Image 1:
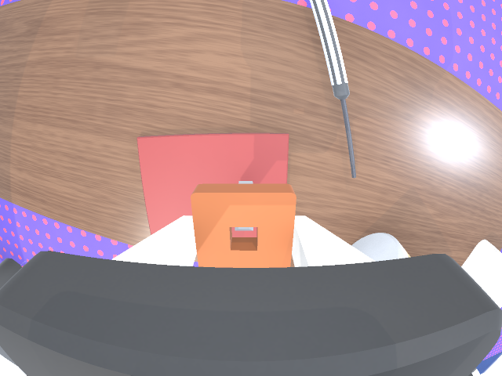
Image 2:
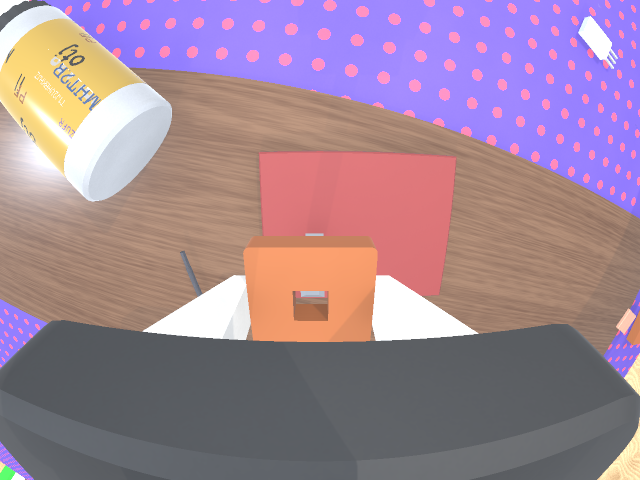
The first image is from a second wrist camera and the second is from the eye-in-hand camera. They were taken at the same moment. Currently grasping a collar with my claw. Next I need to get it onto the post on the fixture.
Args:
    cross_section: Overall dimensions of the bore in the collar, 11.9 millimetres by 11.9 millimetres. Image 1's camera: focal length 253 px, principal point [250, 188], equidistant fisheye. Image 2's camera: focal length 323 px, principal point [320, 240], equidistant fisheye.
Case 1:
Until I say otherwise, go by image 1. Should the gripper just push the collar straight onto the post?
Yes. It's lined up and straight, so guide it straight on.
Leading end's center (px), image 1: [244, 226]
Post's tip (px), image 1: [243, 224]
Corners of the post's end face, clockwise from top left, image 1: [238, 219], [249, 219], [249, 229], [238, 229]
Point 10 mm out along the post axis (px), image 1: [243, 235]
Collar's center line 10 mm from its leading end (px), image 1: [243, 237]
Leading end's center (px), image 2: [311, 290]
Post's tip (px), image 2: [312, 289]
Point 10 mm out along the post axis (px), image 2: [311, 303]
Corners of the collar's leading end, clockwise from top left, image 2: [249, 235], [372, 235], [365, 335], [259, 335]
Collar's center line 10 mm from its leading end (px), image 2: [310, 304]
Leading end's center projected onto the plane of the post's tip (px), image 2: [311, 288]
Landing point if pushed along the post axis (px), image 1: [244, 225]
